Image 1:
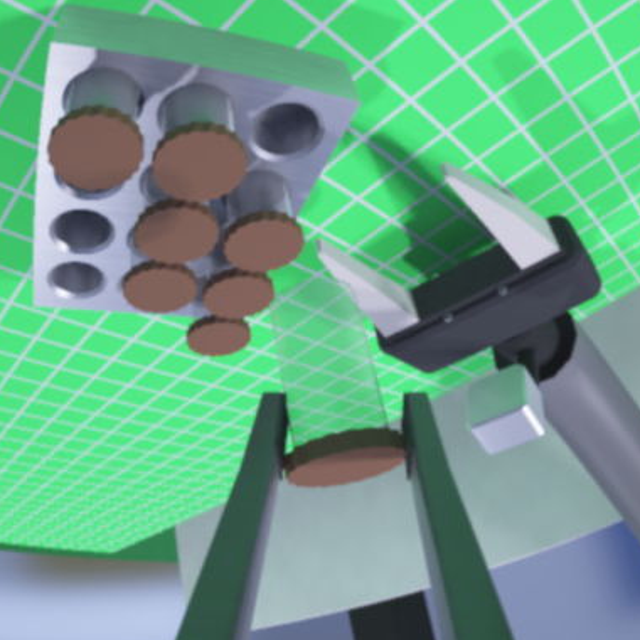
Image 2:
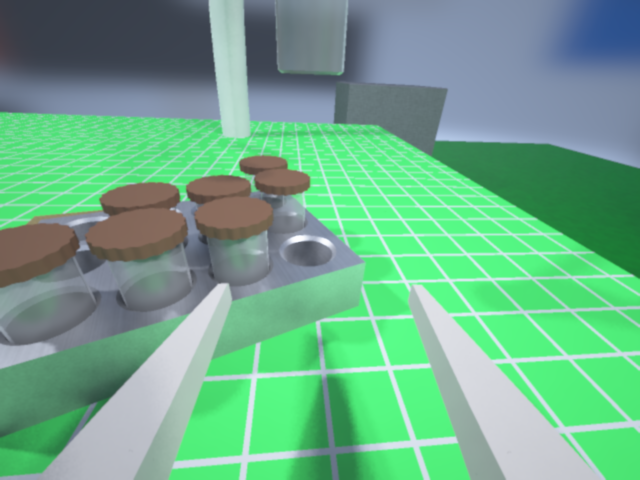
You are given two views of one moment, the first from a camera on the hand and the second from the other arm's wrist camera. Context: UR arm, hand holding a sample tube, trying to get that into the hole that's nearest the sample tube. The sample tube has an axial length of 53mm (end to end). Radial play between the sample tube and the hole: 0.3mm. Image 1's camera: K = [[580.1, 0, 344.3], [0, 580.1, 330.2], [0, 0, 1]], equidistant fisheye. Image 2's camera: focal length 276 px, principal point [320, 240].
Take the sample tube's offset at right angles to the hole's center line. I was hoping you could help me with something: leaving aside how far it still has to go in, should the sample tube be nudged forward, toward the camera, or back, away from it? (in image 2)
forward

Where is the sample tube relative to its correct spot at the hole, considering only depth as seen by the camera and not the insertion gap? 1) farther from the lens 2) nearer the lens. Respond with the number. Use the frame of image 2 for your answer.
1

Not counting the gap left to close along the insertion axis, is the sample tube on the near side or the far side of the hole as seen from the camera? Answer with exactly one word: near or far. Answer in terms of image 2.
far
